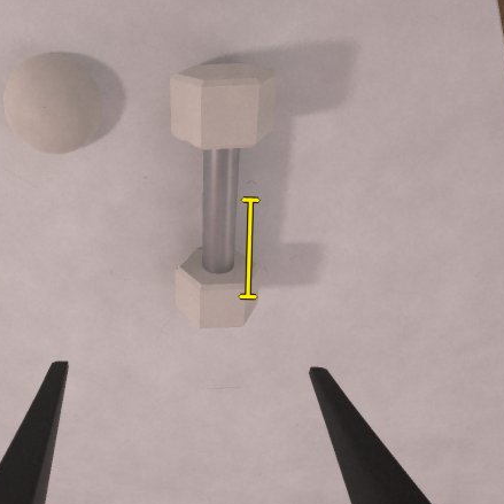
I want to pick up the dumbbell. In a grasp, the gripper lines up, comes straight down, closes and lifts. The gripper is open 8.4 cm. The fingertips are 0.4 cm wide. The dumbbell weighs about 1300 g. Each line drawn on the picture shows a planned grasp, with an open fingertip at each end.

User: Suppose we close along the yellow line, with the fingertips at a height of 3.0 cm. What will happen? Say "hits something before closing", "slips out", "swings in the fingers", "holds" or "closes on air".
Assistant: hits something before closing
